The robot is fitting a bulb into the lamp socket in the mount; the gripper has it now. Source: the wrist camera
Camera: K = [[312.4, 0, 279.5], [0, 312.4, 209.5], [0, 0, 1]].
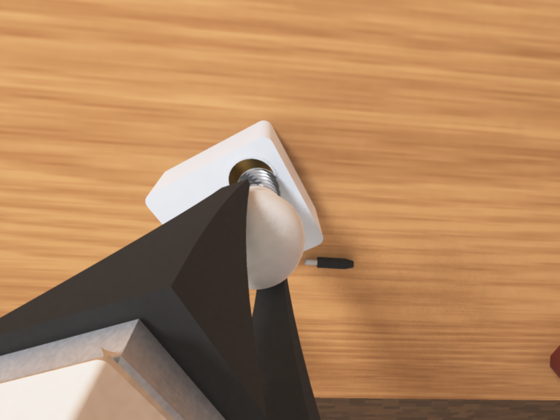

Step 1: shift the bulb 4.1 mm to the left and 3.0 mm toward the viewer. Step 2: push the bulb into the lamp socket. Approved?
Yes. It's already straight, so go ahead.
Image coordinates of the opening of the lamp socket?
(251, 180)
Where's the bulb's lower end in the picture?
(258, 186)
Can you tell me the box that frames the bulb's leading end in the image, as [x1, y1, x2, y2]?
[238, 168, 278, 203]
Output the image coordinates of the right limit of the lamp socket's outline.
(274, 182)
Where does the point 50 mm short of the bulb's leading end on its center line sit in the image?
(255, 234)
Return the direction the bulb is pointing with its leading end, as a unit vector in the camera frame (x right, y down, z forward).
[-0.04, -0.50, 0.87]
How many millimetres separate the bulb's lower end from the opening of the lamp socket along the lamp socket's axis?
1.1 mm
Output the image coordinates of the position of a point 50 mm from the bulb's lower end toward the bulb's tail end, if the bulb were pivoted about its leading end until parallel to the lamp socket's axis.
(255, 234)
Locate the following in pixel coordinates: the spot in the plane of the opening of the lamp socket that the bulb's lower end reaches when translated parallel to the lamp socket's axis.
(258, 185)
